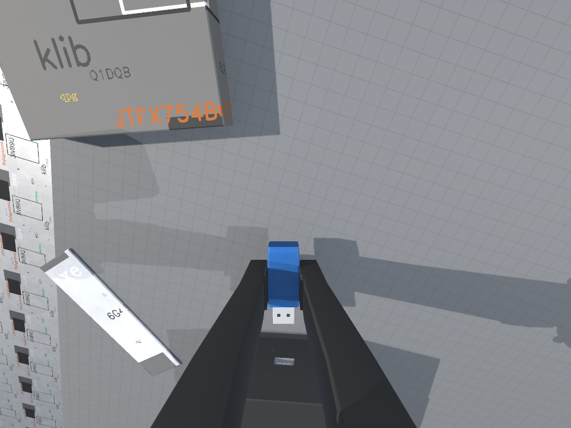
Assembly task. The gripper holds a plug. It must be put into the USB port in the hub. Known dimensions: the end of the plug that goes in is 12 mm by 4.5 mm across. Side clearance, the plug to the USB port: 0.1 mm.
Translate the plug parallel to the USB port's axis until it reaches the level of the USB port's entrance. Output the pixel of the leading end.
(283, 363)
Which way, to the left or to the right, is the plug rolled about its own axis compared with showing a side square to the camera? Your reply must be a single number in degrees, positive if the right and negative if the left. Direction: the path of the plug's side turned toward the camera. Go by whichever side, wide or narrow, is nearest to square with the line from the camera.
0
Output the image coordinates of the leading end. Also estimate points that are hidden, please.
(283, 321)
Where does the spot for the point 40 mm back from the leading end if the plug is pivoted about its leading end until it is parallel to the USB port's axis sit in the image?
(284, 261)
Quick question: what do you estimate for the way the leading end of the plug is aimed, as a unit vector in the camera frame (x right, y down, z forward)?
[0.00, 0.97, 0.24]
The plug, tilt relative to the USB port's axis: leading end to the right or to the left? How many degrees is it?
right, 1 degree
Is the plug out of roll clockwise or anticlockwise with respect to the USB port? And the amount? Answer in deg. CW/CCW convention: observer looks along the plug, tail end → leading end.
anticlockwise, 3 degrees
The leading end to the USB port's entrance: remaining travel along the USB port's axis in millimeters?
34 mm
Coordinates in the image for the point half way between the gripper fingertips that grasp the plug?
(283, 275)
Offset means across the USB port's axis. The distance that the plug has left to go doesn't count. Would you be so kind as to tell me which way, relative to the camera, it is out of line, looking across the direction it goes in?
Toward the camera
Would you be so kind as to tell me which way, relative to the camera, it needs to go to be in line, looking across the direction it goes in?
Away from the camera
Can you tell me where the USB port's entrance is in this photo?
(284, 361)
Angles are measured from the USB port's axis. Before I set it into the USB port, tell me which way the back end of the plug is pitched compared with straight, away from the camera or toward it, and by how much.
Away from the camera by 7°
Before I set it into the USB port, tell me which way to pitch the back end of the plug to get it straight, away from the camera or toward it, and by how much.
Toward the camera by 7°
